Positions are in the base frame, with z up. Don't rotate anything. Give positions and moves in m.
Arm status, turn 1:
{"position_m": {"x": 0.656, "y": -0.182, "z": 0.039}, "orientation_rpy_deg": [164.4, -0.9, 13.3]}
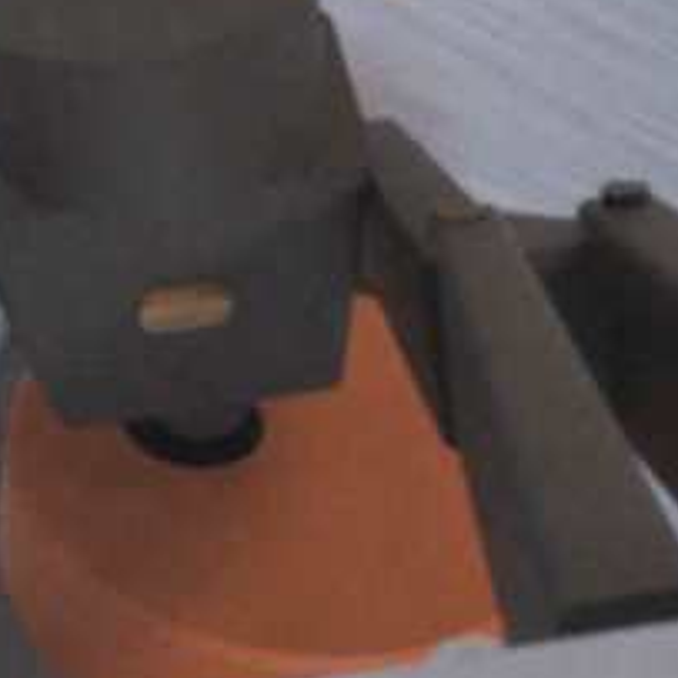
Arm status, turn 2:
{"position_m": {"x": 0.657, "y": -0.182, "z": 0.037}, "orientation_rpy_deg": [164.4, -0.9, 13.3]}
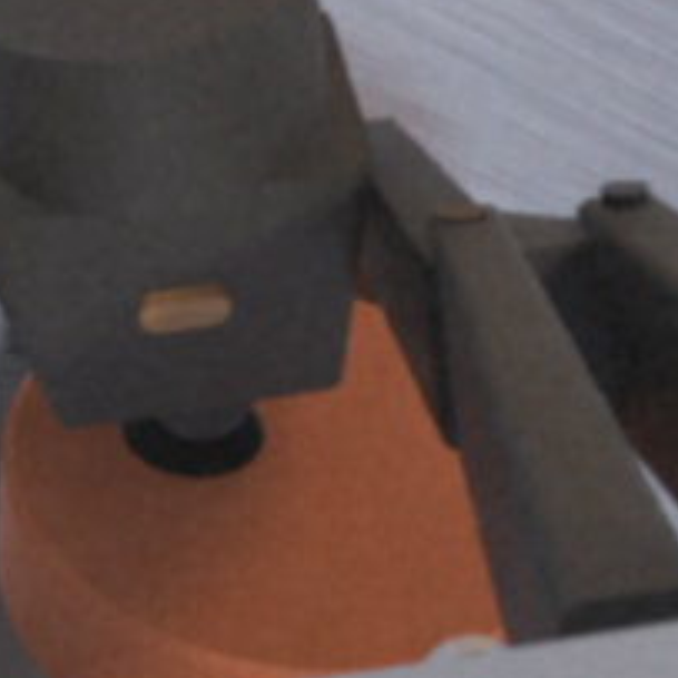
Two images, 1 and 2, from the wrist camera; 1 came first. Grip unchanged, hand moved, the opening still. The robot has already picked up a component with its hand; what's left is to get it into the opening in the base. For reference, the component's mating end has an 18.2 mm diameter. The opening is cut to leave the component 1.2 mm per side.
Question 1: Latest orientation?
[164.4, -0.9, 13.3]

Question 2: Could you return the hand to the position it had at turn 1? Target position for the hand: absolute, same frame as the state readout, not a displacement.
{"x": 0.656, "y": -0.182, "z": 0.039}
